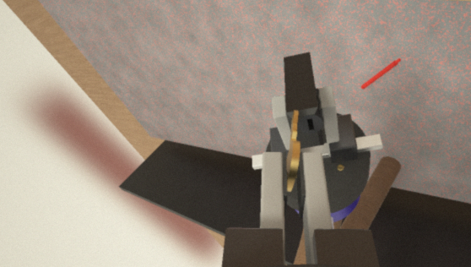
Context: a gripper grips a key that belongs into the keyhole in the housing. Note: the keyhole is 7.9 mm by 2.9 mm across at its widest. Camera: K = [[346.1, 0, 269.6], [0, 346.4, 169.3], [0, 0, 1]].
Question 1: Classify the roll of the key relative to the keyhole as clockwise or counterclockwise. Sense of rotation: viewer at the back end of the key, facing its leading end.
clockwise
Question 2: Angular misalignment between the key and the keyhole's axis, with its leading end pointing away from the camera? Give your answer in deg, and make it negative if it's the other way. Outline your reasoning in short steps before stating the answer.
If it were straight, the key would be seen about 37° from end-on
It's seen about 38° from end-on
Its back end leans 38 - 37 = 1° away from the camera, so its leading end points toward the camera
=> -1
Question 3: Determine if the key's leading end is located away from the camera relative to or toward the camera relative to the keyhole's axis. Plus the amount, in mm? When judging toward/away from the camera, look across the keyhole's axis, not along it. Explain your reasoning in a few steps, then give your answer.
Leading end at [295, 111], keyhole at [310, 124]
Gap along the axis ≈ 0.7 mm
Pushed straight in, it lands at [295, 110]
Its miss has a component of 15.2 px toward the camera
Scale that way ≈ 1.48 px/mm
Offset = 15.2 / 1.48 = 10.3 mm
=> toward, 10.3 mm
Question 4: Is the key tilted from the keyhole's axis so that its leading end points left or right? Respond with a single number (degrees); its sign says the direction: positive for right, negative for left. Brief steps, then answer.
Leading end at [295, 111]
30 mm back along its center line: [292, 151]
If it were straight, that would be at [298, 151]
The difference has a component of 5.9 px left
At about 2.16 px/mm, that's 5.9 / 2.16 = 2.7 mm
Its back end leans asin(2.7 / 30) = 5° that way, so its leading end points right
=> +5
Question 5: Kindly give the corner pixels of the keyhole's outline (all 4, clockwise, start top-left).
[306, 119], [312, 118], [314, 129], [309, 130]
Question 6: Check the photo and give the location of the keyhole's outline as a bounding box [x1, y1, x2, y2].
[306, 118, 314, 130]
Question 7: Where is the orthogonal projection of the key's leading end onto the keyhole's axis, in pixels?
[310, 125]
